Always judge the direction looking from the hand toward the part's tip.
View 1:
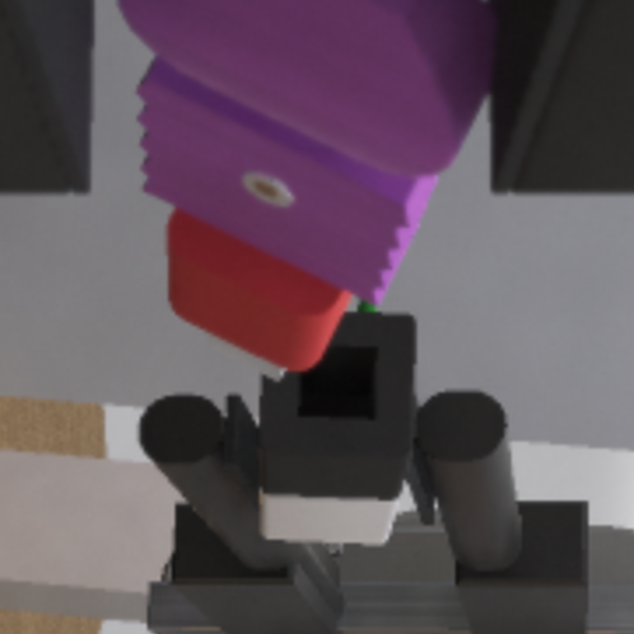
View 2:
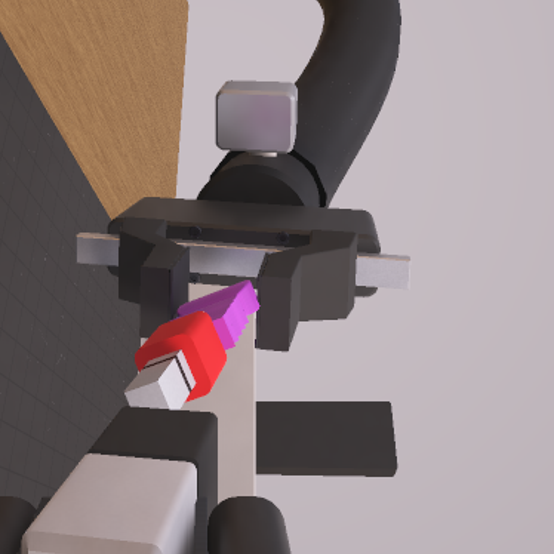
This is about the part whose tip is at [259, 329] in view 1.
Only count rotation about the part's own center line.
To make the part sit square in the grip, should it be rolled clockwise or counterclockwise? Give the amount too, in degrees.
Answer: 26 deg counterclockwise
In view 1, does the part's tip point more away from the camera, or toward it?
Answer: Away
